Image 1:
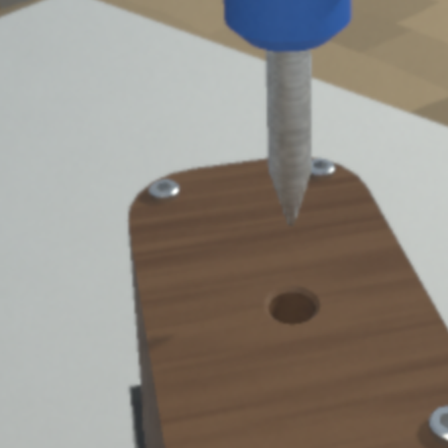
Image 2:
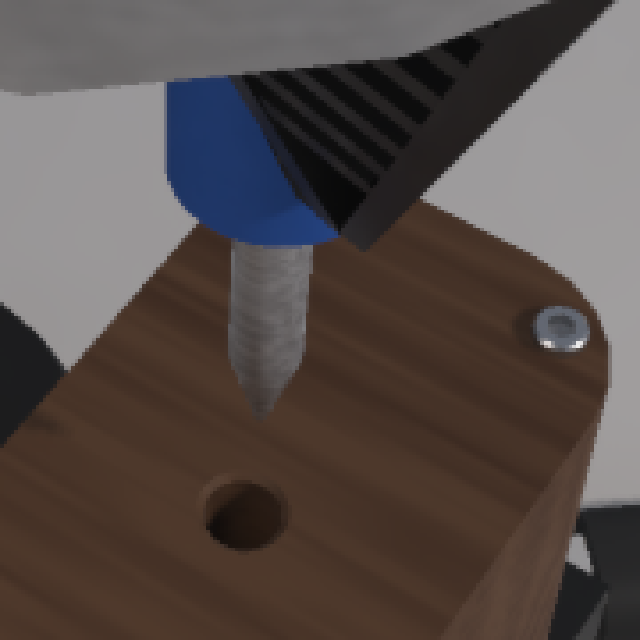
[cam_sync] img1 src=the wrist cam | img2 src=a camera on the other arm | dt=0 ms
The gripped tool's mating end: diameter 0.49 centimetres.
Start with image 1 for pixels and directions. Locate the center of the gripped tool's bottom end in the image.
(291, 224)
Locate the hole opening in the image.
(292, 304)
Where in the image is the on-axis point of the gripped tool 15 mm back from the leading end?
(289, 107)
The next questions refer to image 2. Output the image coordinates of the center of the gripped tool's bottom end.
(260, 416)
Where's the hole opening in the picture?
(242, 511)
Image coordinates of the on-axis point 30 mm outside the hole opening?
(249, 251)
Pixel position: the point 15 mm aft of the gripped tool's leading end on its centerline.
(270, 275)
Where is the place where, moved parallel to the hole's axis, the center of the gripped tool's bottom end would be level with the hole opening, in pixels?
(257, 497)
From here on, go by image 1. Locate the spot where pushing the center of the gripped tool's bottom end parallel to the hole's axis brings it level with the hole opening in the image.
(290, 295)
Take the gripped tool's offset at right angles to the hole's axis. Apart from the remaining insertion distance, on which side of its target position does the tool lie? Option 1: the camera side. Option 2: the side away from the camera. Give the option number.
2
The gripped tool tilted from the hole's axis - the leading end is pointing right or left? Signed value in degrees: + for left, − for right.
-1
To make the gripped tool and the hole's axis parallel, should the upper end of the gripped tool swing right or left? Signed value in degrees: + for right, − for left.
1
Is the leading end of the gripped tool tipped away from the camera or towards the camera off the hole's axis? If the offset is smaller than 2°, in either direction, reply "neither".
towards
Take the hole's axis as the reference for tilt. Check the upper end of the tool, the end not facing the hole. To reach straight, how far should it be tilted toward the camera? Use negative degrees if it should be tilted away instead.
2°
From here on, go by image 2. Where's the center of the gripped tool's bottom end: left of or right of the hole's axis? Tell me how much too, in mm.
1.0 mm right
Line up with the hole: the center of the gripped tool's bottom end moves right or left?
left
